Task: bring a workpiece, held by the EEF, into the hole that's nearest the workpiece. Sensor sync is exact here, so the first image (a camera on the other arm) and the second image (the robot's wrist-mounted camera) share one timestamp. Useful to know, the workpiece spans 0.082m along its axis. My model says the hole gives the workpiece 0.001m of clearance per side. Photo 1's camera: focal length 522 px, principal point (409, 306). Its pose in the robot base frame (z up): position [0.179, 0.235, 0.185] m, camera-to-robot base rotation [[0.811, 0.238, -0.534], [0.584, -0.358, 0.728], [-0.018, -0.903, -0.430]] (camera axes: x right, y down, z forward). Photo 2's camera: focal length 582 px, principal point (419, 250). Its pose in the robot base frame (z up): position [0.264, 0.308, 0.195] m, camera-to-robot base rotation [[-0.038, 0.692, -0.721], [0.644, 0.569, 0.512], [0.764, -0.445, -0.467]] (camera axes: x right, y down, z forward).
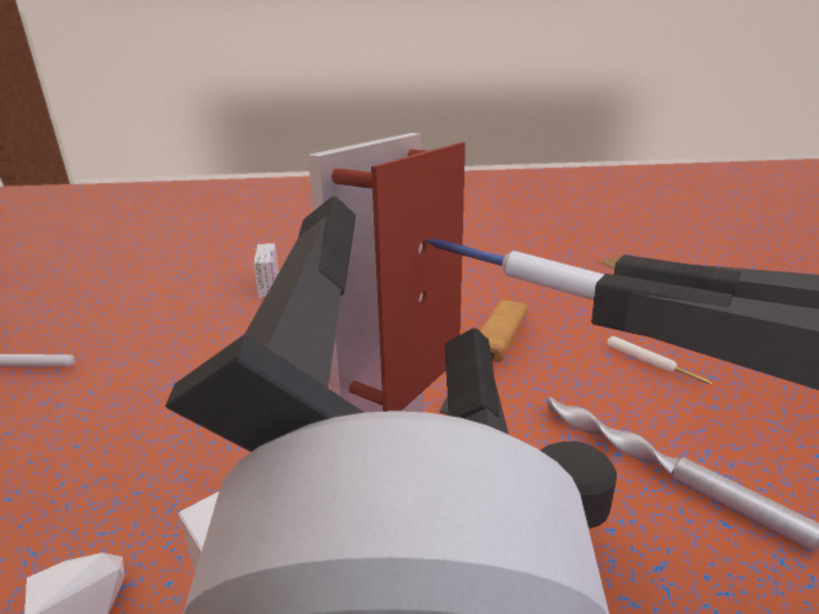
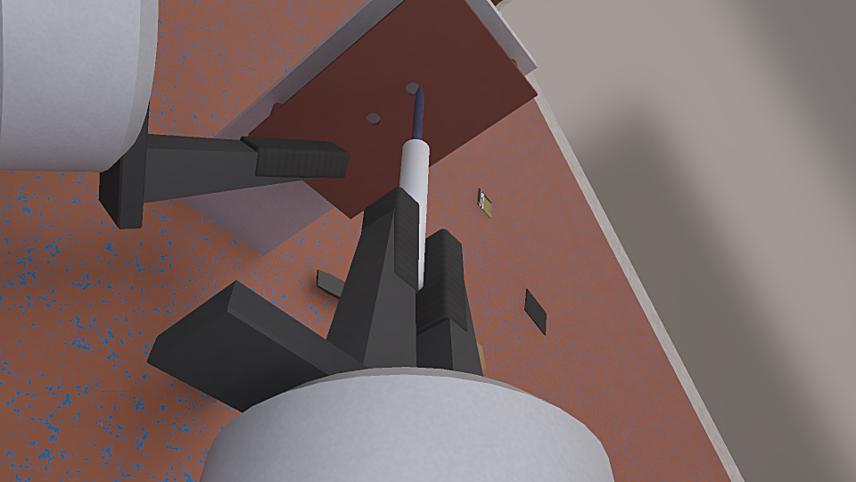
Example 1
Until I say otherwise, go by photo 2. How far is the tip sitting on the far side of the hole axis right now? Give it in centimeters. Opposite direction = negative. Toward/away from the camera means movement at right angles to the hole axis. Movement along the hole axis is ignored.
-0.21
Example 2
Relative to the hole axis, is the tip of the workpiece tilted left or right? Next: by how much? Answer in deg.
1° right
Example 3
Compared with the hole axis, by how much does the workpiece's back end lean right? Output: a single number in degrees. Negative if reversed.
-1
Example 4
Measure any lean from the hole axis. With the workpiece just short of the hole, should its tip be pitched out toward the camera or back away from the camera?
Back away from the camera
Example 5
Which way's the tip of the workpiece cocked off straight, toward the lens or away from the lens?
Toward
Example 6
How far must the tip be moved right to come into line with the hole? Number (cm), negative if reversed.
-0.24
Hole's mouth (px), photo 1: (422, 248)
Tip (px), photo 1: (425, 240)
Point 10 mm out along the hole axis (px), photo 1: (447, 253)
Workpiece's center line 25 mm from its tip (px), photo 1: (493, 258)
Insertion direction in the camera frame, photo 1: [-0.83, -0.23, 0.51]
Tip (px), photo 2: (420, 86)
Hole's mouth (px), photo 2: (412, 89)
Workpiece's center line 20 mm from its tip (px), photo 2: (417, 125)
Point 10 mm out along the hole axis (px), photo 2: (412, 105)
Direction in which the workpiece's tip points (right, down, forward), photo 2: [0.04, -0.80, 0.59]
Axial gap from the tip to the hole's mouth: 0.11 cm
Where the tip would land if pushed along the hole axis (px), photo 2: (420, 84)
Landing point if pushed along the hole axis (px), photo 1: (422, 239)
